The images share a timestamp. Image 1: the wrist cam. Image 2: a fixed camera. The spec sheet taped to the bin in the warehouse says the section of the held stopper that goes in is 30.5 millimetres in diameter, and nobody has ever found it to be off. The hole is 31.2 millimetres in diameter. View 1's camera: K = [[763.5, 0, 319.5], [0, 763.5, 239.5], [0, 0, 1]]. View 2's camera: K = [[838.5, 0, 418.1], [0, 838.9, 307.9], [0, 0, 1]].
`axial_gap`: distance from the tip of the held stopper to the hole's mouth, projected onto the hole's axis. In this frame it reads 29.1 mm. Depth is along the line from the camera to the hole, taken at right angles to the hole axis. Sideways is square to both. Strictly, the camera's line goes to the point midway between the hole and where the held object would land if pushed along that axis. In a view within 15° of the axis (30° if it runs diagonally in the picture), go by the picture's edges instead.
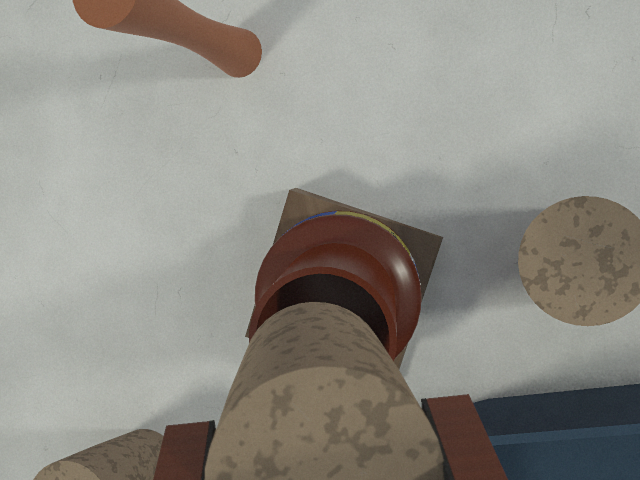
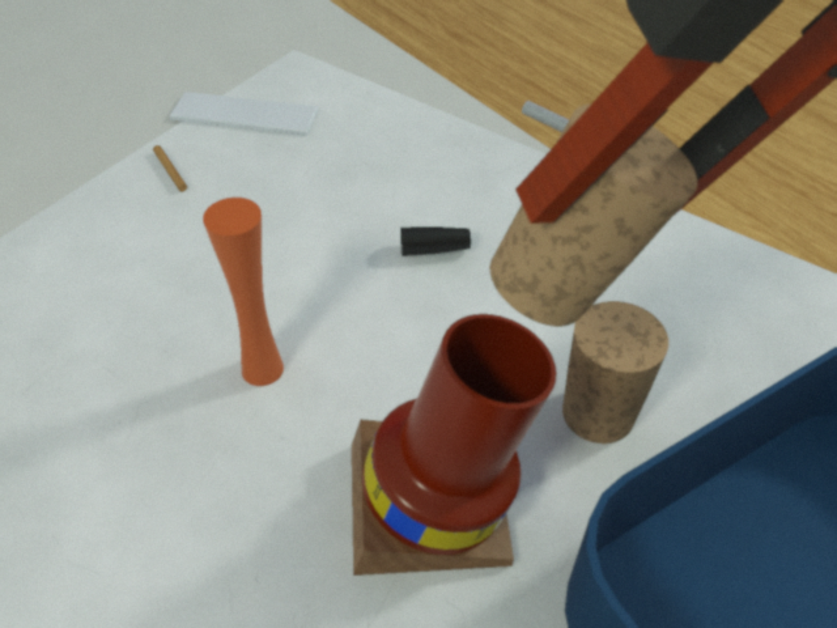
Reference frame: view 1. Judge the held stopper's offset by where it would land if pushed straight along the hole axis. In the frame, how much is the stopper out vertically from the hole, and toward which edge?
1.0 mm, toward the top edge

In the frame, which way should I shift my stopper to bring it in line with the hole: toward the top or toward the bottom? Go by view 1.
bottom

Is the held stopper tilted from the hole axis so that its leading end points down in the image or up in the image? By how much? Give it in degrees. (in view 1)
2.5° up

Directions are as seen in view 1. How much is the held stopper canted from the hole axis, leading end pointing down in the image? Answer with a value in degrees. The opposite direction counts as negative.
-2.5

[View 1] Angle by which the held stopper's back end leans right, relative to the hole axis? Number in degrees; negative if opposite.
7.4

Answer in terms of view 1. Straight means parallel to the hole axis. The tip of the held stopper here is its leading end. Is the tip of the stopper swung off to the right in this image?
No.
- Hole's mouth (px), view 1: (322, 340)
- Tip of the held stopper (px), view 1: (314, 371)
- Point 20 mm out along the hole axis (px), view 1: (313, 363)
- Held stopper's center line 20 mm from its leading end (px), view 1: (318, 410)
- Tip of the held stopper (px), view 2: (537, 285)
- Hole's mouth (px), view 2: (499, 358)
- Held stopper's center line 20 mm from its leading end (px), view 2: (576, 231)
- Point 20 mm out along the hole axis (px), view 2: (523, 312)
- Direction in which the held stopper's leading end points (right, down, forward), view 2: [-0.38, 0.64, 0.67]
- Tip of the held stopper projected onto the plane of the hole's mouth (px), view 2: (501, 355)
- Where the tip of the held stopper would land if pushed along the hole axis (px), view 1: (326, 336)
